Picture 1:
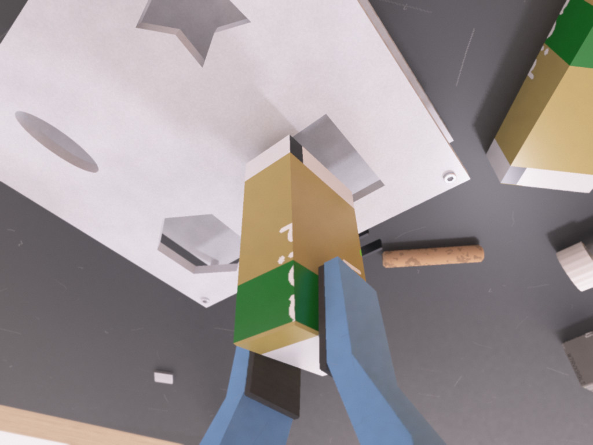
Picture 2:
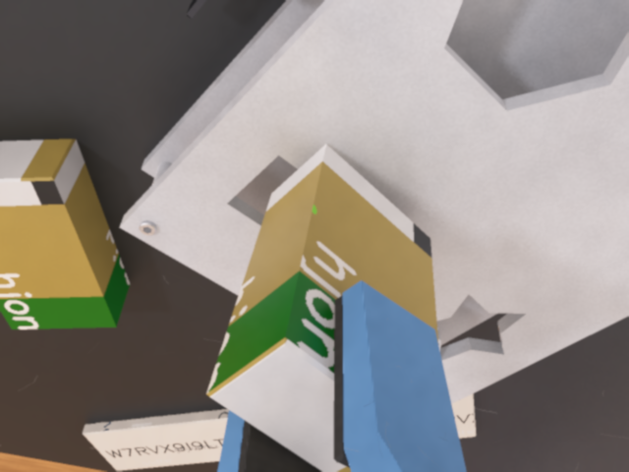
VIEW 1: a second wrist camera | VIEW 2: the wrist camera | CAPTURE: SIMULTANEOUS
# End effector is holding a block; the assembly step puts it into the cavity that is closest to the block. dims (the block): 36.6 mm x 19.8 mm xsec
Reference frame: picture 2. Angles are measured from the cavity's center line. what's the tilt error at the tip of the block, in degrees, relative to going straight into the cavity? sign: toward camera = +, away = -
-8°
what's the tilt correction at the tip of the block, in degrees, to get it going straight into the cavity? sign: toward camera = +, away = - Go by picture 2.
+8°
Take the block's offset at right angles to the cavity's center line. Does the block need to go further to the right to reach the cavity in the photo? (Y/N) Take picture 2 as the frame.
N
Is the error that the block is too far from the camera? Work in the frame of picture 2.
No
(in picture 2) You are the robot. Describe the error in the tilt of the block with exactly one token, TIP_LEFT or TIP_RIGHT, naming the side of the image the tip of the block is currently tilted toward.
TIP_RIGHT
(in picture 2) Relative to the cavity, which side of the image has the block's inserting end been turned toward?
Right
